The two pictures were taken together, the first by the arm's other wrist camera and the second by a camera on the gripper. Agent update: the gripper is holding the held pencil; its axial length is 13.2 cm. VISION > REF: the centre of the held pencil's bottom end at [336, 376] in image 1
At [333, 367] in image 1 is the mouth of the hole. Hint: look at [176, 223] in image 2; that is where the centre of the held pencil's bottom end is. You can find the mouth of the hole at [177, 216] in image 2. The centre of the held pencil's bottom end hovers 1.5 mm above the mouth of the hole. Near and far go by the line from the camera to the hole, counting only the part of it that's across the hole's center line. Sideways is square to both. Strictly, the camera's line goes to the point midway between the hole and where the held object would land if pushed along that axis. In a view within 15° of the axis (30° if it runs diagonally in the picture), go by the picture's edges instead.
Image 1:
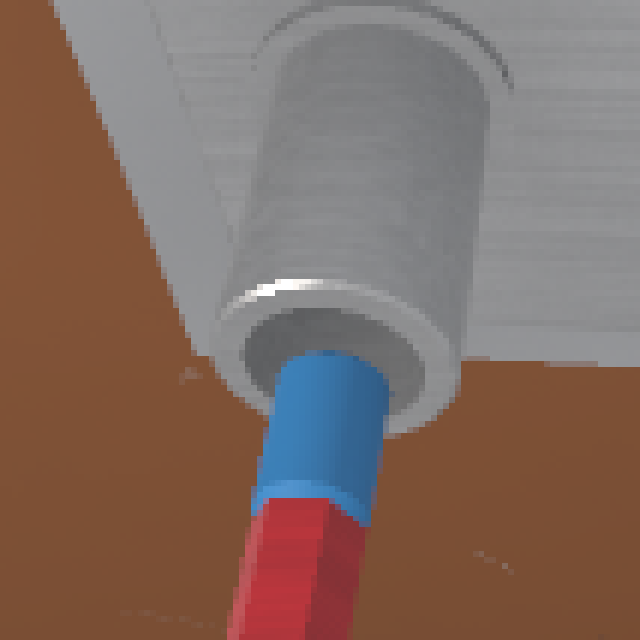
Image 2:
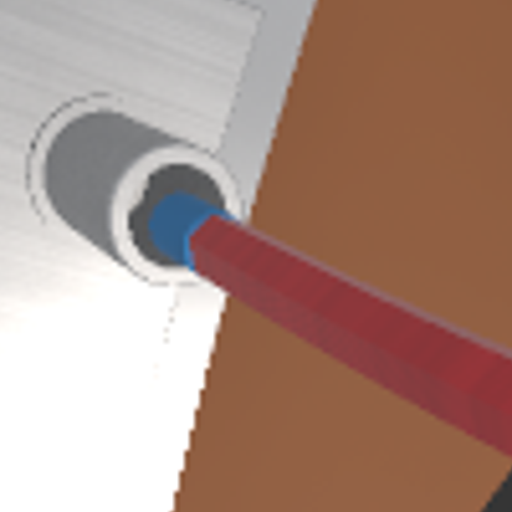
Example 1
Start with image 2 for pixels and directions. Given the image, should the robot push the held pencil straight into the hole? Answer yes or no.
Yes. It's lined up and straight, so push it straight in.
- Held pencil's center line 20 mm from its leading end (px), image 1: [292, 612]
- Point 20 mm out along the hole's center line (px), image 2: [244, 253]
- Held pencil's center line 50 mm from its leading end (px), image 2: [385, 338]
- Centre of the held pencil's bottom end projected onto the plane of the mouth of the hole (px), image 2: [172, 220]
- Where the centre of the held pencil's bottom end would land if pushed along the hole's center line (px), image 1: [339, 361]
